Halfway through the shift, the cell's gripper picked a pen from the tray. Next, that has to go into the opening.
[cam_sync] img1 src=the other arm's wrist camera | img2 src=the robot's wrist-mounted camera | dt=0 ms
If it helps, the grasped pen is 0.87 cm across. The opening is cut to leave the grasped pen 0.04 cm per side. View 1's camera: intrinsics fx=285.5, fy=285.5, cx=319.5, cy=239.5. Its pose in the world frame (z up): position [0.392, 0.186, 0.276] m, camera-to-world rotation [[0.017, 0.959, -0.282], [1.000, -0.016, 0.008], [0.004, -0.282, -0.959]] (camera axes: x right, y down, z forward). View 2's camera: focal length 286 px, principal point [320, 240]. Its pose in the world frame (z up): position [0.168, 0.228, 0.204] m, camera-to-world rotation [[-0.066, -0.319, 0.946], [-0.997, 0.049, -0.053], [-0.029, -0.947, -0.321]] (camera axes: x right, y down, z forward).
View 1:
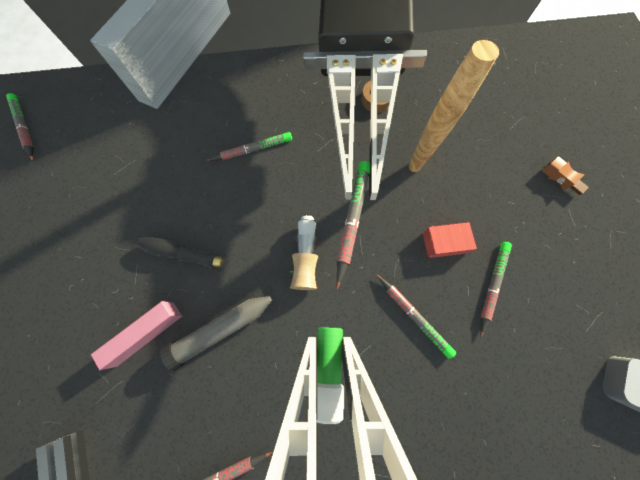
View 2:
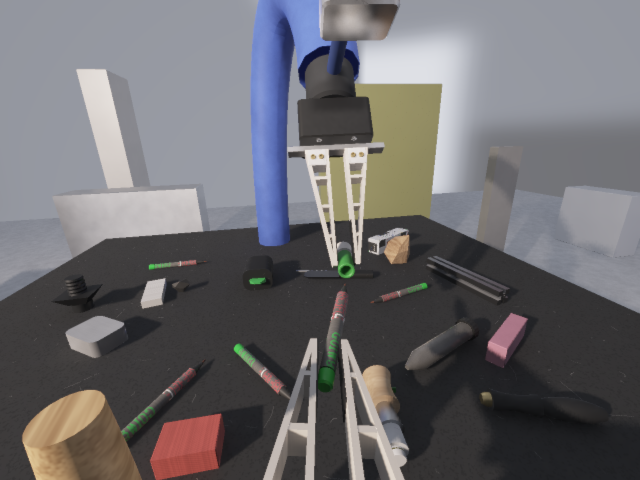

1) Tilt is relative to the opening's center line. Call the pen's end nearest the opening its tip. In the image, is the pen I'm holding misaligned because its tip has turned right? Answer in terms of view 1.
No
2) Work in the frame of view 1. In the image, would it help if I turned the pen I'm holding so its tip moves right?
Yes
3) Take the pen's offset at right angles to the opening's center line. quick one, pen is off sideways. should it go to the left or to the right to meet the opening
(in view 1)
to the left
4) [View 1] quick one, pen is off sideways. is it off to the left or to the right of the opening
to the right
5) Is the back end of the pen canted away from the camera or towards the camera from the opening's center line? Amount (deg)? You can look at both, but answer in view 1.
away, 2°
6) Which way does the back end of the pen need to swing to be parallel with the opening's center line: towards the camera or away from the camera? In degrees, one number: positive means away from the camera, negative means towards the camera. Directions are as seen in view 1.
-2
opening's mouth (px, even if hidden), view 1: [330, 328]
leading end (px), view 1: [337, 288]
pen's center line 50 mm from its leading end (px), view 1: [352, 218]
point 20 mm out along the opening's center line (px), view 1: [331, 294]
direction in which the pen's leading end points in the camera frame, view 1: [-0.24, 0.90, -0.36]
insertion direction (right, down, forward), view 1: [-0.05, 0.94, -0.34]
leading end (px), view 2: [345, 283]
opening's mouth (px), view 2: [346, 271]
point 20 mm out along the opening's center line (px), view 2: [348, 283]
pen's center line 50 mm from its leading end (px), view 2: [336, 325]
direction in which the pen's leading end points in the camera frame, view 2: [0.19, -0.40, 0.90]
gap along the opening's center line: 24 mm
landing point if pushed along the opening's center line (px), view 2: [343, 269]
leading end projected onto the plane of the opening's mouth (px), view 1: [335, 328]
